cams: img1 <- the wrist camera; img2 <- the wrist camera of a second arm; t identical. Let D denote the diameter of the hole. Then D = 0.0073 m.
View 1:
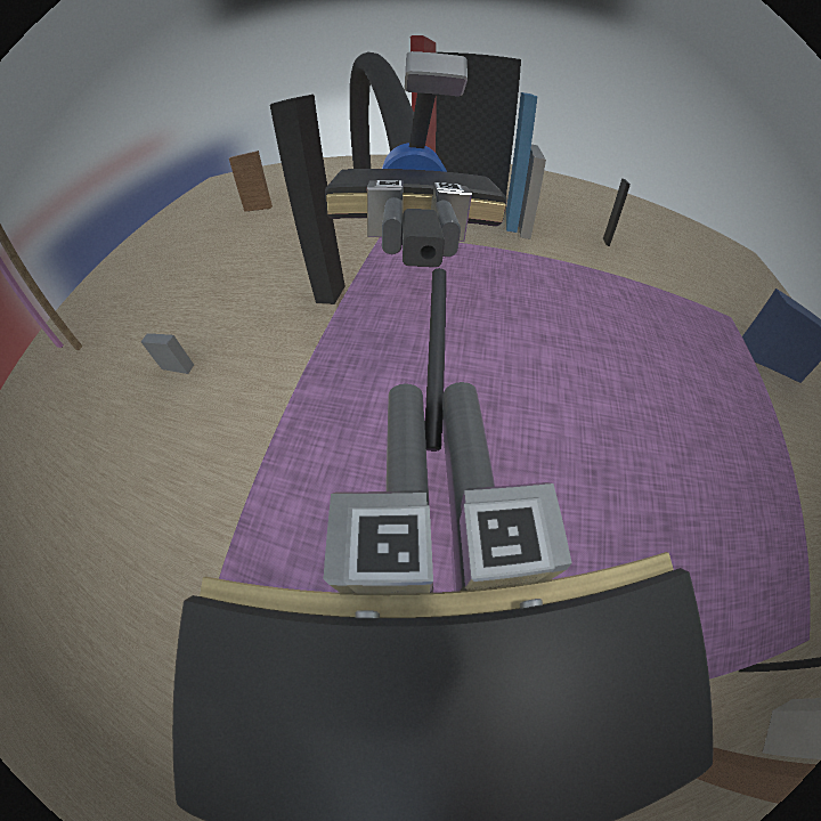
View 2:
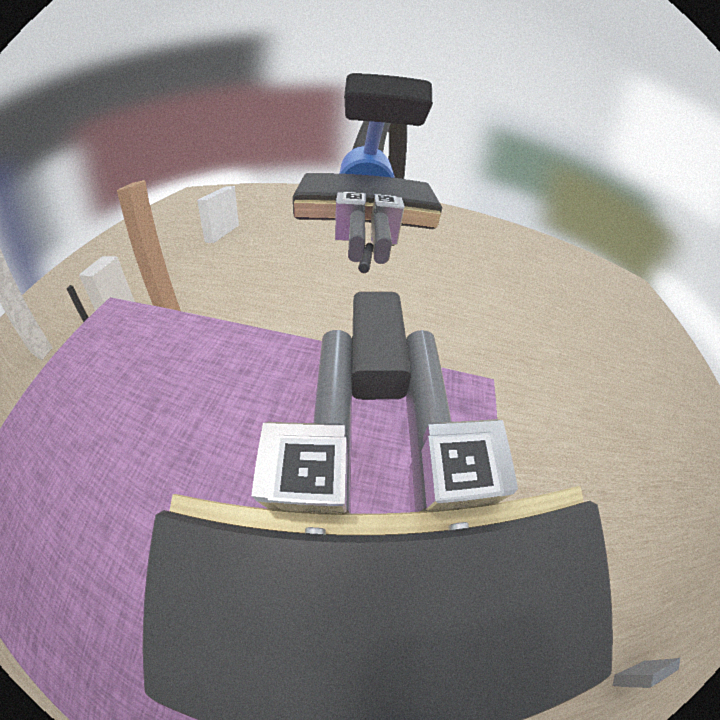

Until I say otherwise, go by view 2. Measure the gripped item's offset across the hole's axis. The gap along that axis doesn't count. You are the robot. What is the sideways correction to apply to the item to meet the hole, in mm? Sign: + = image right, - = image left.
+2.6 mm
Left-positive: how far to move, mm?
-2.6 mm
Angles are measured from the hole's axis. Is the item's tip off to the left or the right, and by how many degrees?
The left, 3.0°
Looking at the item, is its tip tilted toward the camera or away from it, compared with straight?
toward
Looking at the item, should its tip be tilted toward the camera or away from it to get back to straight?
away
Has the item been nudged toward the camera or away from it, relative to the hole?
Toward it
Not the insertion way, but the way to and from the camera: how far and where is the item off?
3.2 mm too close to the camera
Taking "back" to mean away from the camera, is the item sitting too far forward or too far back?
too far forward
